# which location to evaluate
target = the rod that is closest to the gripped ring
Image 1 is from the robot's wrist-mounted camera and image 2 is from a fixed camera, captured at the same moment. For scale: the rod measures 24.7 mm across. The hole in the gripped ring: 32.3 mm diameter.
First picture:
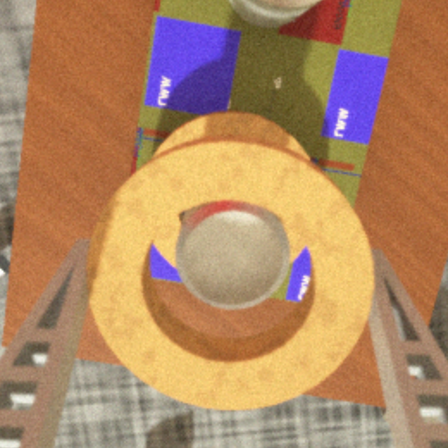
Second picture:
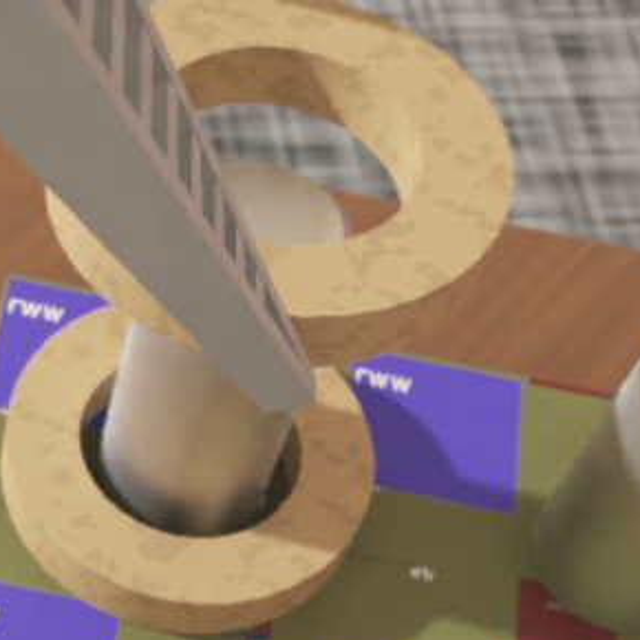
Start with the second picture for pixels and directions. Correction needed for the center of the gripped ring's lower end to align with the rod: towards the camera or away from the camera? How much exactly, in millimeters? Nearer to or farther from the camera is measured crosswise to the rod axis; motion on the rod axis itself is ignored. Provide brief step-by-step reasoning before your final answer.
The second picture: leading end at [267, 197], rod at [258, 224]
The first picture: leading end at [229, 265], rod at [232, 258]
Let g be the gap along the axis, d the offset away from the second picture's camera, and s the offset to the right in the second picture
s ≈ 0.0 mm
In the second picture it looks 3.3 mm out along the axis: 0.68 g + 0.73 d = 3.3
In the first picture it looks -0.7 mm across the axis (right is positive): -0.95 d + 0.33 s = -0.7
Solving: g = 4.1 mm, d = 0.7 mm
=> 0.7 mm towards
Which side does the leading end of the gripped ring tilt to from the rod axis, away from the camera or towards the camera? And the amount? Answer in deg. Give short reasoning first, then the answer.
Leading end at [267, 197]
10 mm back along its center line: [284, 133]
If it were straight, that would be at [286, 137]
The difference has a component of 2.9 px away from the camera
At about 6.35 px/mm, that's 2.9 / 6.35 = 0.5 mm
Its tail end leans asin(0.5 / 10) = 3° that way, so its leading end points towards the camera
=> 3 degrees towards
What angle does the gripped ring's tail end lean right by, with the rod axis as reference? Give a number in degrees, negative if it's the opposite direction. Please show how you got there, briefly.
Leading end at [267, 197]
10 mm back along its center line: [284, 133]
If it were straight, that would be at [286, 137]
The difference has a component of 3.0 px left
At about 8.8 px/mm, that's 3.0 / 8.8 = 0.3 mm
Its tail end leans asin(0.3 / 10) = 2° that way, so its leading end points right
=> -2
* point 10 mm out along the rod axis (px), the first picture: [233, 277]
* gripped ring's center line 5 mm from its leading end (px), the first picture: [228, 275]
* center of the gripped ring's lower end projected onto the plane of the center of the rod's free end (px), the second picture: [260, 220]
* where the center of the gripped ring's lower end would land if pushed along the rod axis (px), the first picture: [229, 258]
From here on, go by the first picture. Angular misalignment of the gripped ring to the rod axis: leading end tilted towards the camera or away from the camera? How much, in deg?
1 degree towards
